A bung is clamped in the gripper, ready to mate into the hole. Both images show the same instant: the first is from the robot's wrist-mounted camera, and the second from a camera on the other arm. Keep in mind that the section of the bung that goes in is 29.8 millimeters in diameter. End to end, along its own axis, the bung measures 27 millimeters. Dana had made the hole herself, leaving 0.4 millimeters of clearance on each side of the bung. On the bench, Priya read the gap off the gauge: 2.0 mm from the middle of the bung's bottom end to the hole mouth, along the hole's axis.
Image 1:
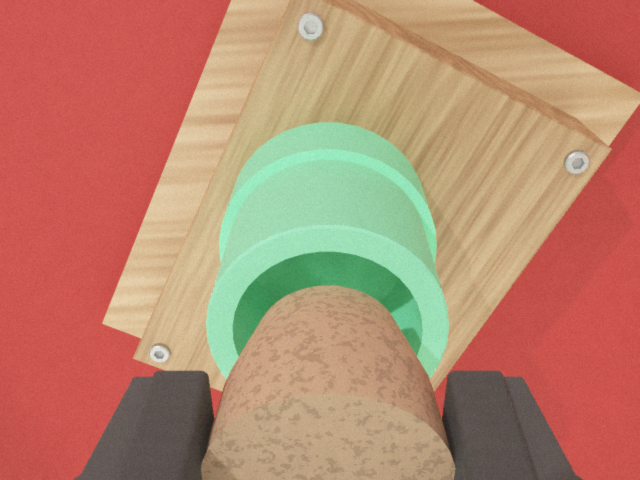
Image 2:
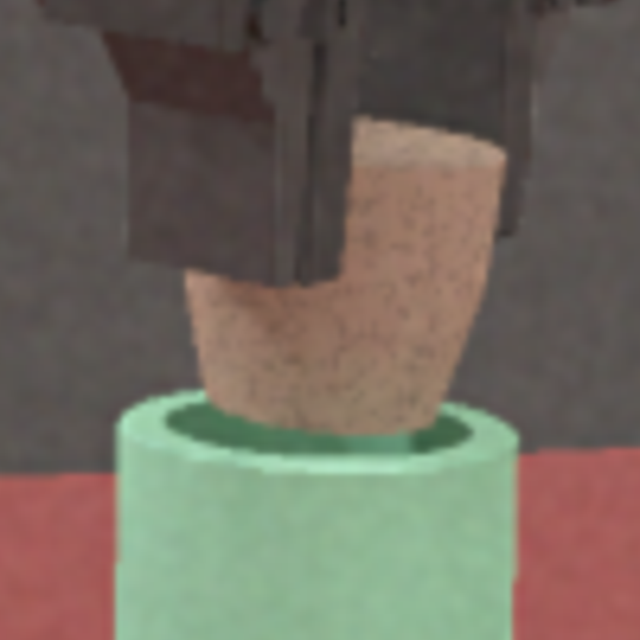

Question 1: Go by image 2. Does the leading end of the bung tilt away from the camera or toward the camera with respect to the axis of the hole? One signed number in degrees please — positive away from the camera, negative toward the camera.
2

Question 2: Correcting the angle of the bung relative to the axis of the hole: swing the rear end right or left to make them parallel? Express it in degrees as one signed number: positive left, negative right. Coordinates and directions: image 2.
4

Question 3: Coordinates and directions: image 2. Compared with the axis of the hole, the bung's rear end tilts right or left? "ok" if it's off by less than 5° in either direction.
ok
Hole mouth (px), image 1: (327, 334)
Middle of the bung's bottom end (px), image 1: (328, 343)
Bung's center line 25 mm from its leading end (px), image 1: (328, 474)
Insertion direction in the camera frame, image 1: [0.00, -0.47, 0.88]
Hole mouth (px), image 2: (317, 425)
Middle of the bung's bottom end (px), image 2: (320, 405)
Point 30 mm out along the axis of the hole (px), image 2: (324, 124)
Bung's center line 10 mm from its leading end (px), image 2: (329, 306)
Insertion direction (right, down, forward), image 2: [-0.02, 1.00, 0.05]
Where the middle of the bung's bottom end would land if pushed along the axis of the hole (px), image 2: (319, 425)
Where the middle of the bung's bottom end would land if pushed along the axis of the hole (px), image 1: (328, 336)
